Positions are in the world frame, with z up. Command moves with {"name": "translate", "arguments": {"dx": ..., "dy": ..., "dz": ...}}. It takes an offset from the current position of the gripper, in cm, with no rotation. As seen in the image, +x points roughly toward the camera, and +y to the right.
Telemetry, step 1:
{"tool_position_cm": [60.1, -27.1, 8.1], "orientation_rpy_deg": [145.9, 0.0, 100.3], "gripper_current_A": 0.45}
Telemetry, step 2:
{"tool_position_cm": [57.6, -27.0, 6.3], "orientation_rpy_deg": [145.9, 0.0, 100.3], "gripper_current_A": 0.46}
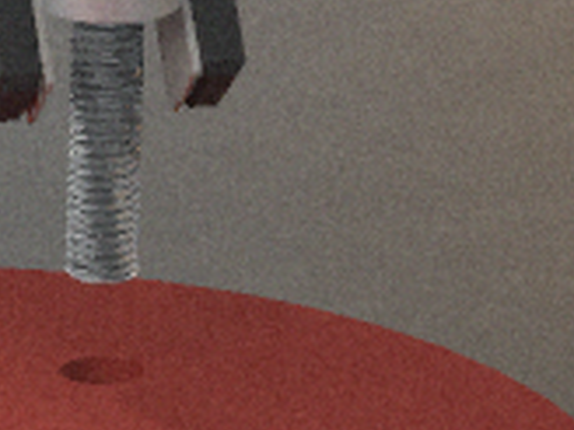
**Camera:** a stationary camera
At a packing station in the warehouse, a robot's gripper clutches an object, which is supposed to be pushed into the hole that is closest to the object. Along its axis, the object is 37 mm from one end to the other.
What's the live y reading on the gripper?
-27.0
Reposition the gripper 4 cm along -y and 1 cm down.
{"name": "translate", "arguments": {"dx": 0.0, "dy": -4.0, "dz": -1.0}}
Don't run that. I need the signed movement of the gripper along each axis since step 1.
[-2.5, 0.1, -1.8]
